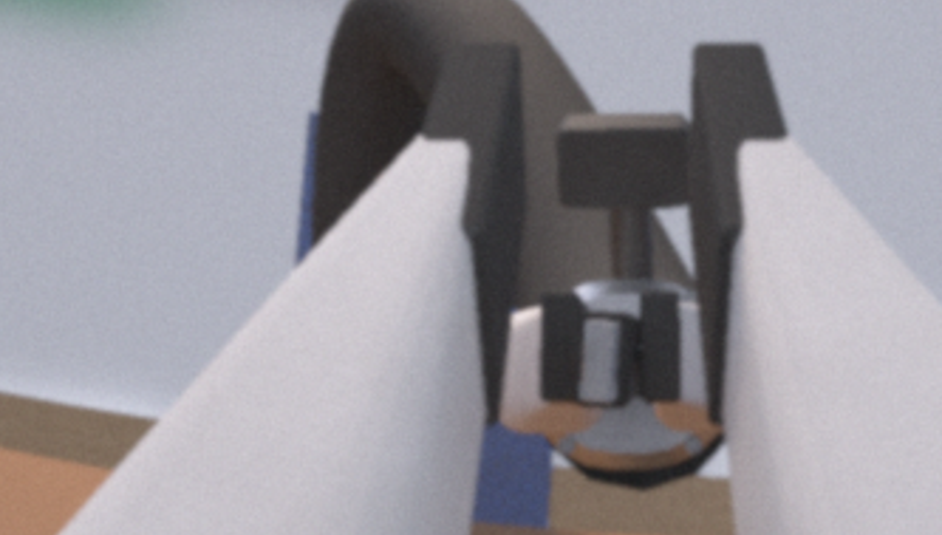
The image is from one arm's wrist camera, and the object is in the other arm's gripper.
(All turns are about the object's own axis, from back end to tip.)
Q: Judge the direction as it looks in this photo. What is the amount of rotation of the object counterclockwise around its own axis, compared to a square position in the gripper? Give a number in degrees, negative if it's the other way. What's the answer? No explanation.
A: -5
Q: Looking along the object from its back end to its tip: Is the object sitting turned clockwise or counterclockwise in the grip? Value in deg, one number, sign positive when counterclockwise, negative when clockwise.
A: +5
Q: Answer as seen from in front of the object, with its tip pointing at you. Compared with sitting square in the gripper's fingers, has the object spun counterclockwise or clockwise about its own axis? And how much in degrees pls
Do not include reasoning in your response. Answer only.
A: Clockwise, 5°
